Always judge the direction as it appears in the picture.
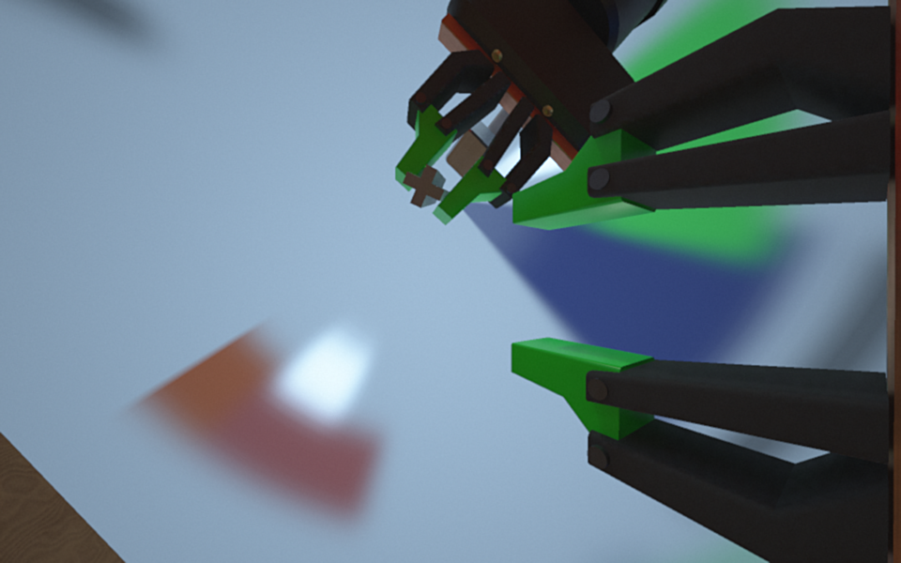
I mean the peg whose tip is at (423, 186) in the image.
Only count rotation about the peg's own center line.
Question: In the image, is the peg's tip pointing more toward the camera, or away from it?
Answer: Toward
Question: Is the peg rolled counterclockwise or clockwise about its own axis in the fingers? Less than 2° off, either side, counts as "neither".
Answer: Counterclockwise
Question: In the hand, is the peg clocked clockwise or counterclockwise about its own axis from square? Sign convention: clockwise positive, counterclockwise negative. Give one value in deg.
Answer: -17
